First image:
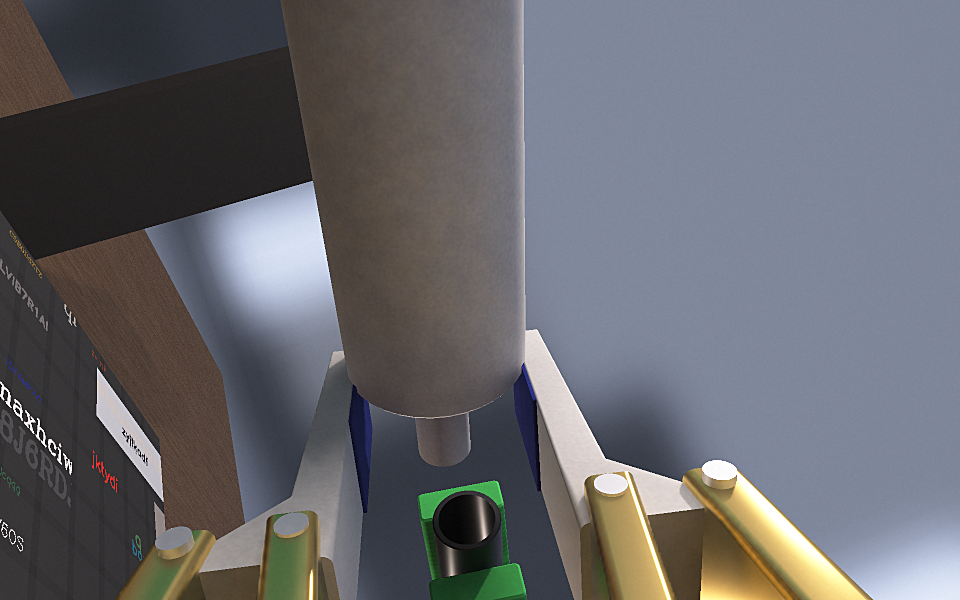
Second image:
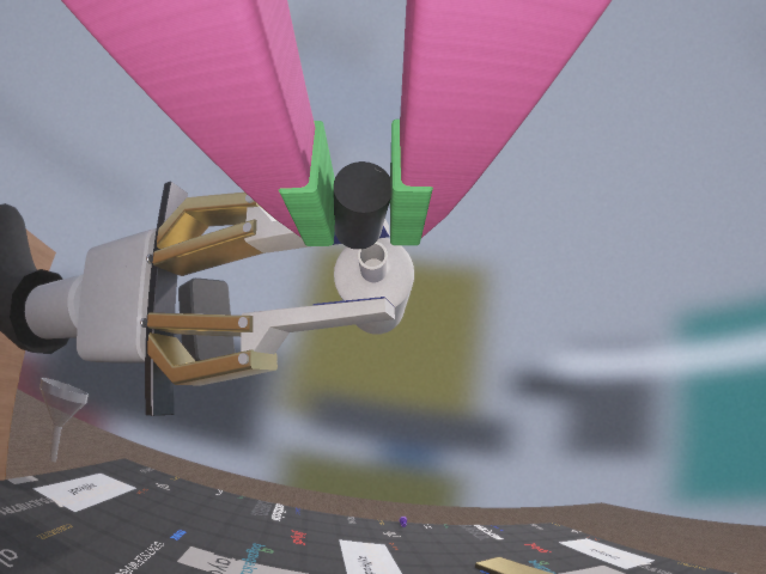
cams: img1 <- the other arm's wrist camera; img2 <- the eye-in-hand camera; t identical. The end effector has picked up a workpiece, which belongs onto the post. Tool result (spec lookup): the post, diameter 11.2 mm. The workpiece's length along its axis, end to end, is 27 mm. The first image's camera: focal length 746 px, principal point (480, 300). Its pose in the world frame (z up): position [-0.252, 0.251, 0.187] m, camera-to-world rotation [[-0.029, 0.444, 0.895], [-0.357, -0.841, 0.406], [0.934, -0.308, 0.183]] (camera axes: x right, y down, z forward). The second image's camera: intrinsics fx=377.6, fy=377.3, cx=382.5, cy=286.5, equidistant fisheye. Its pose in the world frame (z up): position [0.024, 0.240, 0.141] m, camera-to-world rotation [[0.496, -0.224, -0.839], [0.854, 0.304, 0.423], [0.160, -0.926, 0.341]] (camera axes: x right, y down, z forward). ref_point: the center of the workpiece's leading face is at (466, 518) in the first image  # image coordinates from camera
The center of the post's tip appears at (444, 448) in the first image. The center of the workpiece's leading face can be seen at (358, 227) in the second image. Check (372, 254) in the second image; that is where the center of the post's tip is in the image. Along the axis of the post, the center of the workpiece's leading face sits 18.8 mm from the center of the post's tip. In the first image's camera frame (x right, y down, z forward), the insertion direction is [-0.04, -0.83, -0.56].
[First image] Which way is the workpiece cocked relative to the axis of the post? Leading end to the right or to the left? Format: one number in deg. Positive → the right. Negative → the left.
-1
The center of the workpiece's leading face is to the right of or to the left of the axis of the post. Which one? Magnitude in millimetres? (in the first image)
right, 4 mm
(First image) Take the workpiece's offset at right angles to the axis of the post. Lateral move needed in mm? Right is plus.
-4 mm
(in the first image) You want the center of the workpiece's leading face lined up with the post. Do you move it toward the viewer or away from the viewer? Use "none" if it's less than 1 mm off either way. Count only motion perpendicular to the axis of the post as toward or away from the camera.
away
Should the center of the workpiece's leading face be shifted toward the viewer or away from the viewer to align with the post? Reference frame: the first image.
away
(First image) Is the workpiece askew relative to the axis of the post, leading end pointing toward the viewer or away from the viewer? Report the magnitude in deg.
toward, 6°
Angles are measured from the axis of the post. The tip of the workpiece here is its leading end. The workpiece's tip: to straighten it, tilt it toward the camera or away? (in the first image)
Away, by 6°.
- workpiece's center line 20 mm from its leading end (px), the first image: (471, 565)
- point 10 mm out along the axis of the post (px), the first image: (447, 480)
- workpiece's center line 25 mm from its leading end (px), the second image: (362, 190)
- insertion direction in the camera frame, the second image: [0.00, 0.23, 0.97]
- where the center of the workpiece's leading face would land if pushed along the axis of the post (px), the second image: (361, 246)
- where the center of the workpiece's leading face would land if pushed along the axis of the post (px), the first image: (462, 460)
